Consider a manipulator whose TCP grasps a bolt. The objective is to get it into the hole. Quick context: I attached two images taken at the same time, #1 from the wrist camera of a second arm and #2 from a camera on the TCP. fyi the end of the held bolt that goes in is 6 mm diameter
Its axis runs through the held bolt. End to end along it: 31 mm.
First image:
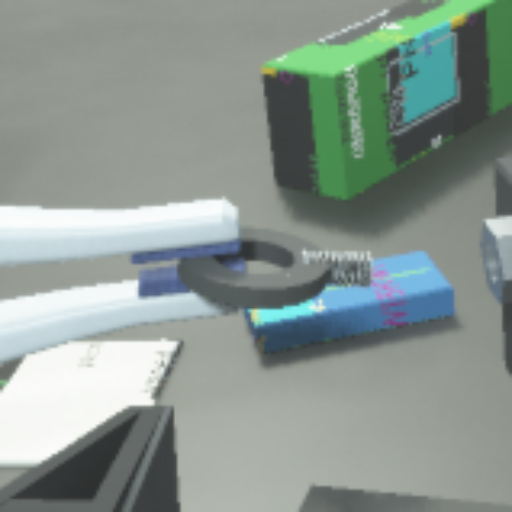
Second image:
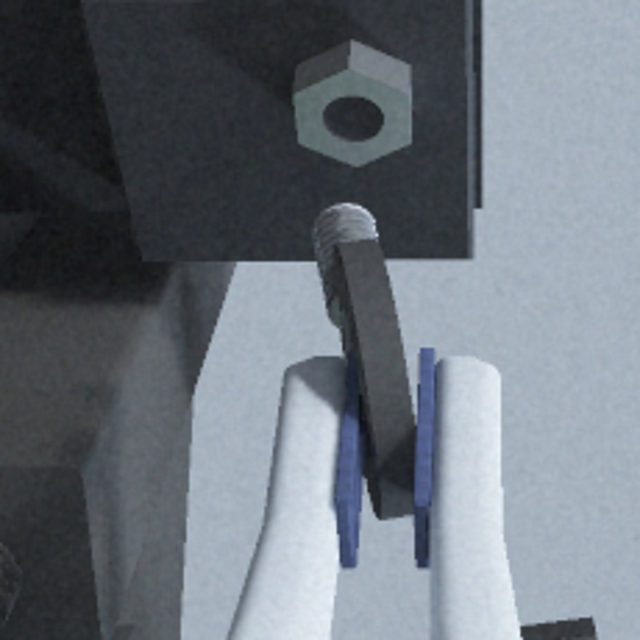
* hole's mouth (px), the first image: (491, 262)
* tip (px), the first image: (369, 270)
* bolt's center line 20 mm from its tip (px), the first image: (245, 266)
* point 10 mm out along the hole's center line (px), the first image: (430, 272)
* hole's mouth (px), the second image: (353, 119)
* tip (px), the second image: (342, 225)
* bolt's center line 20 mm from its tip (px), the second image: (377, 389)
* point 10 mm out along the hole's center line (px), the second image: (348, 187)
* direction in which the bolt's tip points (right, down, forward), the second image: [-0.21, -0.71, 0.67]
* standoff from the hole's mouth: 19.2 mm
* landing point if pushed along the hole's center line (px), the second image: (351, 88)
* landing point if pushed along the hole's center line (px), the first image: (484, 251)

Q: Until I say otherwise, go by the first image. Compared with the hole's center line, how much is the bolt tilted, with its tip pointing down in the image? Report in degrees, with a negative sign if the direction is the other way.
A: 11

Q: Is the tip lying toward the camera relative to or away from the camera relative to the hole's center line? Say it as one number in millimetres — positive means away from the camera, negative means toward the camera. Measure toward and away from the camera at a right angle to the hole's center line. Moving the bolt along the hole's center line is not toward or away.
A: 3.6

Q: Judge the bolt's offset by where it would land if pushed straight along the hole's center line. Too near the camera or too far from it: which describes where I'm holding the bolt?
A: Too far from it.

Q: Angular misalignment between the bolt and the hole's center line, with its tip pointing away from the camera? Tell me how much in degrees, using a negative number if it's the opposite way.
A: 4

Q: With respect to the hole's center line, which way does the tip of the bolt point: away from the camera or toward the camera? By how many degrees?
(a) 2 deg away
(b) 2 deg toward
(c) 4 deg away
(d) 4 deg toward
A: c

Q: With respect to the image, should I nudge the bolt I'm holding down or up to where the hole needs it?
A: down

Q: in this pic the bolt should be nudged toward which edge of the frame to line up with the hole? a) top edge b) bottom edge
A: b

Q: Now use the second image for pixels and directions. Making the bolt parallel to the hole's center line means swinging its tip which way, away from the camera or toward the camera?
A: toward

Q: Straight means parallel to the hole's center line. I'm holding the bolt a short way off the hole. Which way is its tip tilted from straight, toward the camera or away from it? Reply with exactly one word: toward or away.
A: away
